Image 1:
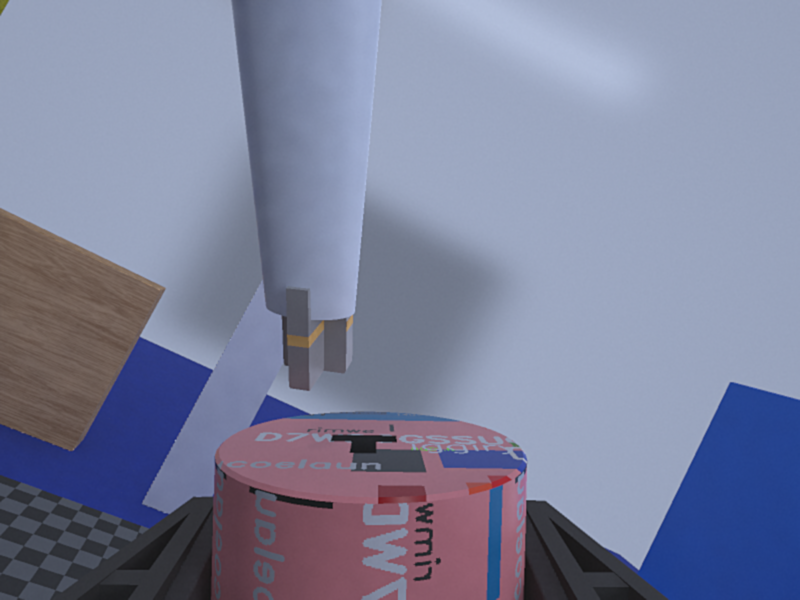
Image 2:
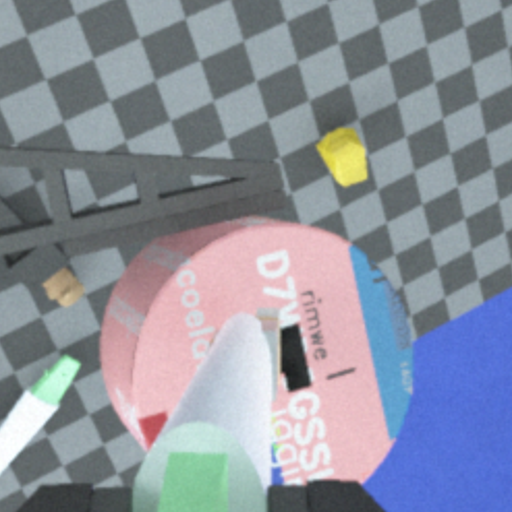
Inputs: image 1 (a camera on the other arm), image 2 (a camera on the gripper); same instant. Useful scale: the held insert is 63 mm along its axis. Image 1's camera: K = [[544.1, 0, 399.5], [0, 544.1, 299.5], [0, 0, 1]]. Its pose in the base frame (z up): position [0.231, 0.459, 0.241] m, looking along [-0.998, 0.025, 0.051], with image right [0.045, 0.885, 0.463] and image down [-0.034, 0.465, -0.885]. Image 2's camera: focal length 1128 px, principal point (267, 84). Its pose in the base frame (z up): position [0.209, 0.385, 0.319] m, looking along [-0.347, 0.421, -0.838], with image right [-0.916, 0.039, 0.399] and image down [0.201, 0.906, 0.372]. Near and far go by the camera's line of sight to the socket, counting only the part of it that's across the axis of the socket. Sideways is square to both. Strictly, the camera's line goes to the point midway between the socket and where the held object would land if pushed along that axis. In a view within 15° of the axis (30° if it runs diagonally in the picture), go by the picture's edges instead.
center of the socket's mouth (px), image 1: (363, 443)
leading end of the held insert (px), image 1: (311, 374)
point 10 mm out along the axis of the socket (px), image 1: (366, 349)
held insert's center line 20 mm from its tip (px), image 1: (308, 165)
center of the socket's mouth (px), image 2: (275, 363)
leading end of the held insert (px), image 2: (247, 338)
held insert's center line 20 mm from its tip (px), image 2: (232, 399)
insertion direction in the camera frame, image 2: [-0.30, 0.06, 0.95]
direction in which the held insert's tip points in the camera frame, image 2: [0.04, -0.02, 1.00]
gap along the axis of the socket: 7.9 mm
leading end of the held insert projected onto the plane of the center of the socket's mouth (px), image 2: (226, 327)
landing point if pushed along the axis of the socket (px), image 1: (308, 455)
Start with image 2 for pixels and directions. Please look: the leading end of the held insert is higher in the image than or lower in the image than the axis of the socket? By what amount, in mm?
0.8 mm higher
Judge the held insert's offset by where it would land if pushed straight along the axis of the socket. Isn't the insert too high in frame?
Yes
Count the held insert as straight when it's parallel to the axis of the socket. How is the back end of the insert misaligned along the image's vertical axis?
Tilted down
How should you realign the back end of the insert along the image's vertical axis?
Tilt it up
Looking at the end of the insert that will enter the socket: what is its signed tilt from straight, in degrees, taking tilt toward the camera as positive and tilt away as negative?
-15°
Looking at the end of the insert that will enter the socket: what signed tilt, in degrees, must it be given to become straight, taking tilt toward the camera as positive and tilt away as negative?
15°
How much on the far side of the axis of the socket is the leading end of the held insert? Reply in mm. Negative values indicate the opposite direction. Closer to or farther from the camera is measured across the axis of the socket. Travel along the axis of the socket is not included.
-6.8
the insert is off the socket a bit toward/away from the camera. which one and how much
toward, 6.8 mm
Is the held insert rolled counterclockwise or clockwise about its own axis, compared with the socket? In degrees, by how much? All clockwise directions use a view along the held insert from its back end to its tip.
12° clockwise
